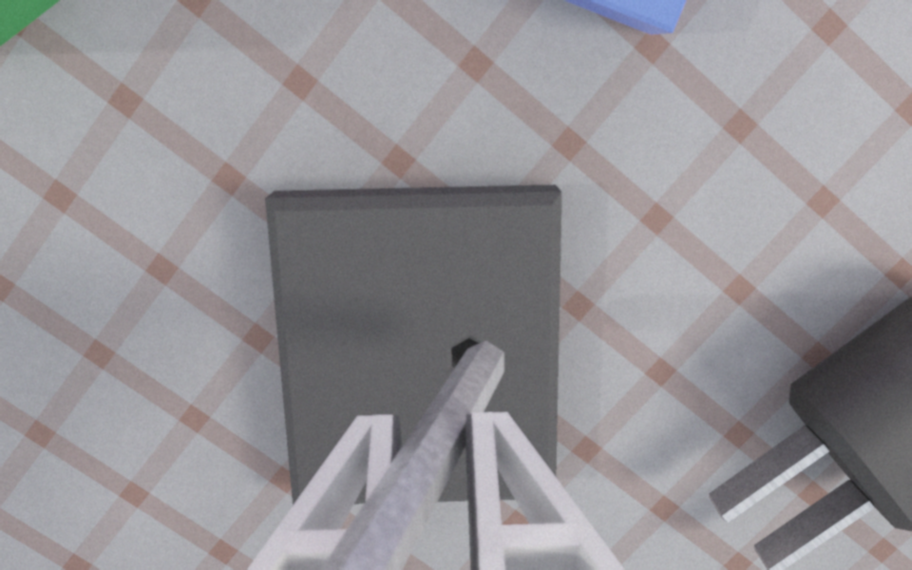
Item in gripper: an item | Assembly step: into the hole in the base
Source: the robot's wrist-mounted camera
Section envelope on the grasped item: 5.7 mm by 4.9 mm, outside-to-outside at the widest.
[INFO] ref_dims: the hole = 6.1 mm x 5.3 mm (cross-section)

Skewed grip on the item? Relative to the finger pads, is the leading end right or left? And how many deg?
right, 16°
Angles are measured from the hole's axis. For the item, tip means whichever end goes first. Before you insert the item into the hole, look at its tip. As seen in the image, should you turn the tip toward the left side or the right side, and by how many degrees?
The left side, 16 degrees
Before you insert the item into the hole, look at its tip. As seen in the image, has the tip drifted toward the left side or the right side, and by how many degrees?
The right side, 16 degrees
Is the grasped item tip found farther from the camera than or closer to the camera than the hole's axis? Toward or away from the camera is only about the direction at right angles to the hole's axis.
closer
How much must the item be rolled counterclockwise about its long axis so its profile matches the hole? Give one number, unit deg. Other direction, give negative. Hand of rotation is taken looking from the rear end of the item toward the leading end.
0
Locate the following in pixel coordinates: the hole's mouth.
[469, 358]
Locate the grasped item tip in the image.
[486, 359]
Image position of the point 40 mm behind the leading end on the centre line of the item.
[383, 533]
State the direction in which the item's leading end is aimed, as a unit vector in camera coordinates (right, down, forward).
[0.26, -0.29, 0.92]
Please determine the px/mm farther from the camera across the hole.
6.3
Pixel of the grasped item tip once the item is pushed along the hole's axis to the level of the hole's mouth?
[482, 331]
